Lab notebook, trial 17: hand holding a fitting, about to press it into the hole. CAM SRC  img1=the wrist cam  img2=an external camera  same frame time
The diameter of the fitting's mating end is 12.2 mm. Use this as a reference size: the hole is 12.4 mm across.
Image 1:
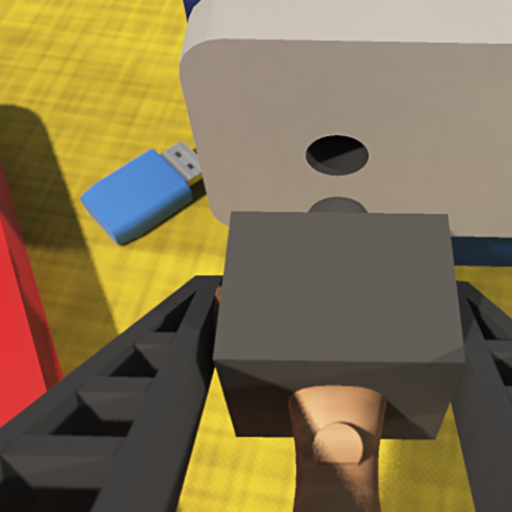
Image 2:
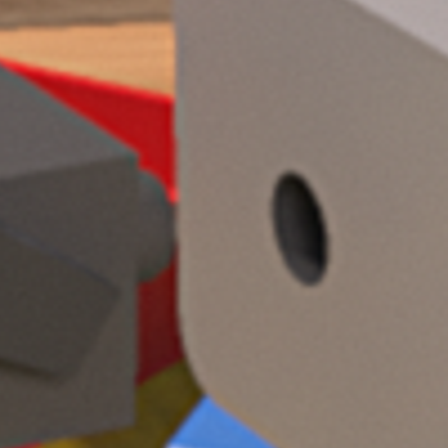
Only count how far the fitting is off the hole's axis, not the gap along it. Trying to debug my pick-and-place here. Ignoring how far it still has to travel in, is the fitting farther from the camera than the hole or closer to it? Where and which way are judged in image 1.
Closer

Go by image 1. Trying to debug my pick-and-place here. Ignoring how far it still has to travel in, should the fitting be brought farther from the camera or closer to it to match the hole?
Farther

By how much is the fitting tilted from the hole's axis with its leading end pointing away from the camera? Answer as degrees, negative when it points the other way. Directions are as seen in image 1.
2

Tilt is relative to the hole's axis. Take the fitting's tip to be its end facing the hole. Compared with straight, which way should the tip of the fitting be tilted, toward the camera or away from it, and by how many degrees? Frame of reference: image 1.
Toward the camera, 2°
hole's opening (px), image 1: (337, 156)
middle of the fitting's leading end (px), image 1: (337, 215)
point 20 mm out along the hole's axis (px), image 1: (335, 241)
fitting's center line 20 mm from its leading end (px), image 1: (337, 315)
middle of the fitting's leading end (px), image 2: (153, 221)
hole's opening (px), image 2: (300, 229)
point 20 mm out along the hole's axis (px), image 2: (130, 267)
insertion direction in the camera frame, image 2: [0.91, -0.21, 0.36]
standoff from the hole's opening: 17.4 mm
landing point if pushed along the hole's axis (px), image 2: (300, 188)
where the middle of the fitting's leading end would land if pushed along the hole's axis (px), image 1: (338, 140)

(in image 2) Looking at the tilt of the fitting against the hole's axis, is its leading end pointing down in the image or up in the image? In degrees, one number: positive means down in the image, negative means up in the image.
2
